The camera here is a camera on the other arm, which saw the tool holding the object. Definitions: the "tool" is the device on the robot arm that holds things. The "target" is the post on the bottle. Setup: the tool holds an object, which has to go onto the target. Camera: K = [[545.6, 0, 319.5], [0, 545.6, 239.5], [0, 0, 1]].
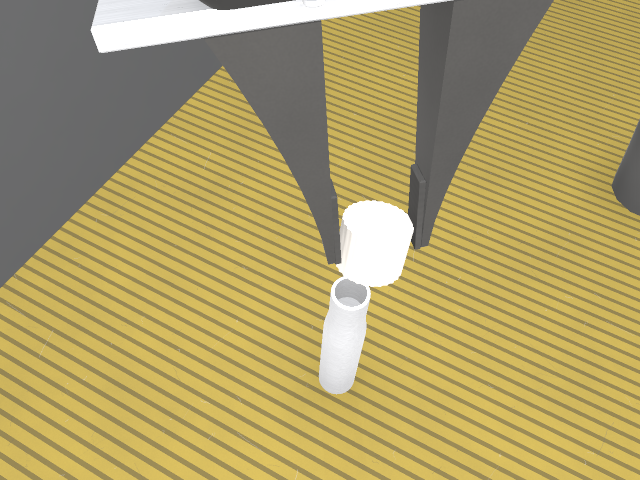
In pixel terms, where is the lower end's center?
(368, 263)

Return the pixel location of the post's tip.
(350, 292)

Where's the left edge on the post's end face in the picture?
(331, 288)

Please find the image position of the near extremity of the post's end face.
(347, 309)

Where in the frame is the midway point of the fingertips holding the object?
(374, 247)

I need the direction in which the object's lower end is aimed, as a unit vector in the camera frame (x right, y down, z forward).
[-0.12, 0.77, 0.62]

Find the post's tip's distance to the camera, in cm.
25.6 cm

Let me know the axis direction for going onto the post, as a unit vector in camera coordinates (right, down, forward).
[-0.04, 0.57, 0.82]

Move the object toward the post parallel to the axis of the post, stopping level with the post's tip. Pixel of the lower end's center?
(355, 325)

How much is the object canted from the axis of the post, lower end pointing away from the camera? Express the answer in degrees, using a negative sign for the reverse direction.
-17

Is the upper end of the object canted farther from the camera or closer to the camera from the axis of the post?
Farther

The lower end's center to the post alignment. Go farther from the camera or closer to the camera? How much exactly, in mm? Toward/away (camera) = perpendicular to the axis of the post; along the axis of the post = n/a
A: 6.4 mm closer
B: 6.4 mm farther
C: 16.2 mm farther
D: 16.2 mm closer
C

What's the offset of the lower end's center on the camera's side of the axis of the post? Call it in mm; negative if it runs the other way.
16.2

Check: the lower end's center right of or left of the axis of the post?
Right

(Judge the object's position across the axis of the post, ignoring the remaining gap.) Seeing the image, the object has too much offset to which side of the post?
The right
